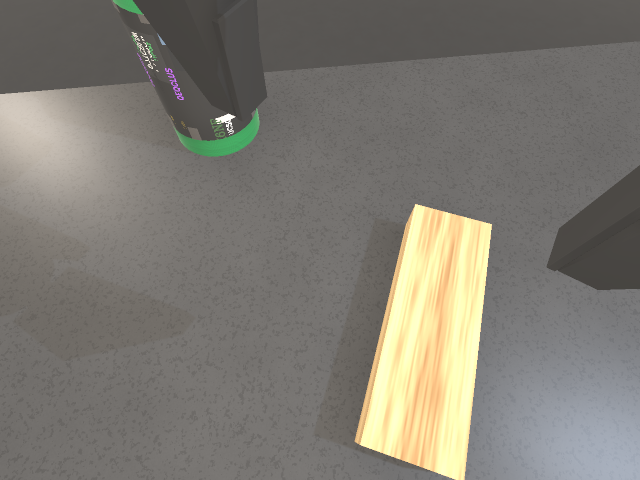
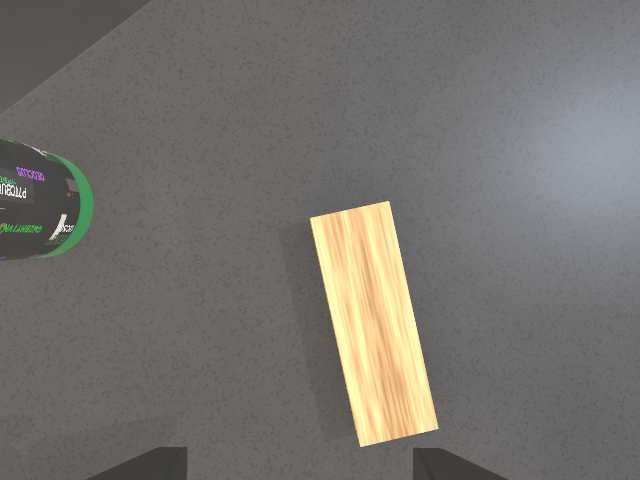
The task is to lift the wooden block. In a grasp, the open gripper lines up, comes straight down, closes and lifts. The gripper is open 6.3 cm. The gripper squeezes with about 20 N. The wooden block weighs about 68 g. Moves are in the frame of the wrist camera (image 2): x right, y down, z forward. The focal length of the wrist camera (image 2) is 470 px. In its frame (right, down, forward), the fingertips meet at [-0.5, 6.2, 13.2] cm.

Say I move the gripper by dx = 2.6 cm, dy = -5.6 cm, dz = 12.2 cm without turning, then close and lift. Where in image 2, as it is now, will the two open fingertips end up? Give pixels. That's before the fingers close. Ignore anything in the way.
[299, 250] and [415, 252]

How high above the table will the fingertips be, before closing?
0.8 cm

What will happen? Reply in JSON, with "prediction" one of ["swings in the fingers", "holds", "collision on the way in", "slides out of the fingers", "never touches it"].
{"prediction": "holds"}

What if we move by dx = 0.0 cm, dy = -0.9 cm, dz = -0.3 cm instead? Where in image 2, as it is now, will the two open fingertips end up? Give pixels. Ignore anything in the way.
[184, 432] and [414, 434]

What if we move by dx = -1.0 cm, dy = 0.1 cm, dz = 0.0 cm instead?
[151, 464] and [377, 465]

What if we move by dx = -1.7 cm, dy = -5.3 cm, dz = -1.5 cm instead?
[100, 277] and [355, 281]
